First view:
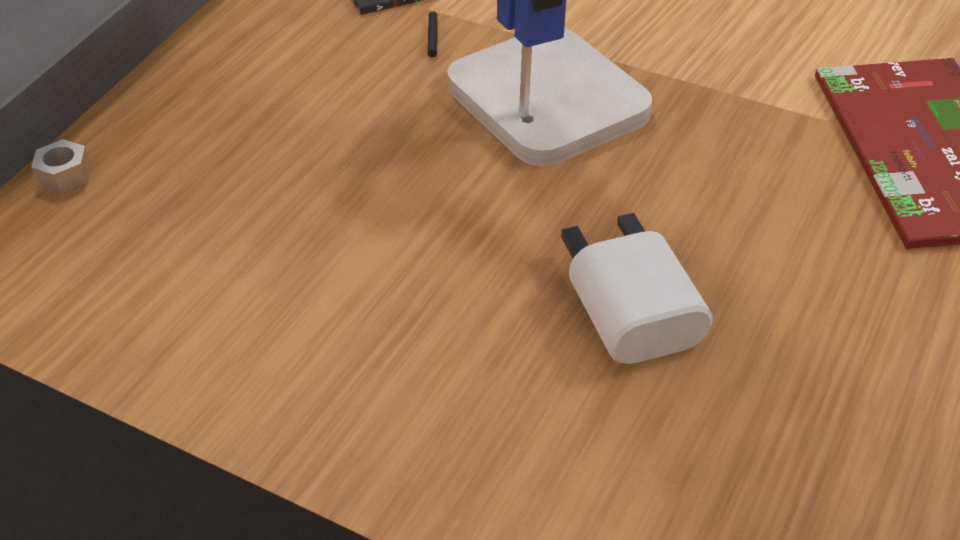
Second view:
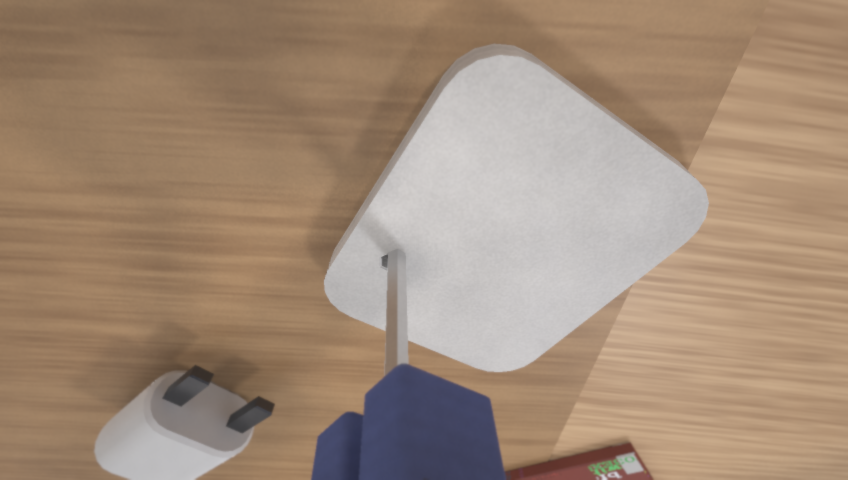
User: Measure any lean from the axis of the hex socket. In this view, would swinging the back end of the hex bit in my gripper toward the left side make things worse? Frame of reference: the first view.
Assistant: No
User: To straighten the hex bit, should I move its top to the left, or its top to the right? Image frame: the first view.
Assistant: Top to the left
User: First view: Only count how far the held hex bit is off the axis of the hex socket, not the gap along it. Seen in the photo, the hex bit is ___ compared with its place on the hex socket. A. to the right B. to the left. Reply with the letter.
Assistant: B
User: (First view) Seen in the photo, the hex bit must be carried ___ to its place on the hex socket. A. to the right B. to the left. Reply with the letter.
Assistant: A
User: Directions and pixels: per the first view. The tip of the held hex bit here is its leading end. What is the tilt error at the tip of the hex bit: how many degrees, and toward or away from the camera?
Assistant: 4° toward the camera
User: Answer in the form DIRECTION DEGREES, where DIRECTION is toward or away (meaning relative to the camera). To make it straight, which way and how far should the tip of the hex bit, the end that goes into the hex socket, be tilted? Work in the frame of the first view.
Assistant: away 4
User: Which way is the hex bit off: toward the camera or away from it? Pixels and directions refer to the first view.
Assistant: Away from the camera, 2.2 mm.
